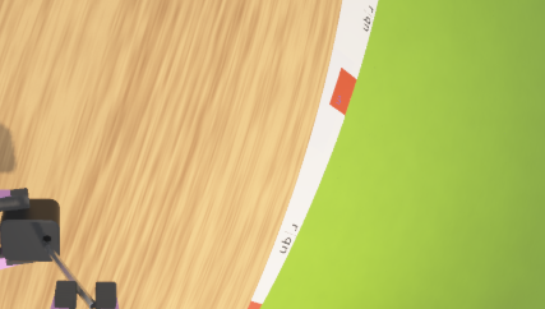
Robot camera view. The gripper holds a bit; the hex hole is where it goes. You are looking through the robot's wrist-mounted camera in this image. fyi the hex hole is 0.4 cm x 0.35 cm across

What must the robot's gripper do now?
Tilt the bit's tail end 19.9° to the left and 9.1° further from the camera, pivoting on its leading end. Roll it 5.3° clockwise, as seen from its tail end. Shift the bit 3.9 mm nearer to the camera. Then slide it straight in.
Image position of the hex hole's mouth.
(47,239)
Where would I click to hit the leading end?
(47,247)
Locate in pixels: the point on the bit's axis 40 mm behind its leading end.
(83,294)
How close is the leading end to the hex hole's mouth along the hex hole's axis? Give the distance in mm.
0.6 mm
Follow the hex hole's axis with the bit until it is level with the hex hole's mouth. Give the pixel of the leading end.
(47,246)
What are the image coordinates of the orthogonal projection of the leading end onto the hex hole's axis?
(47,239)
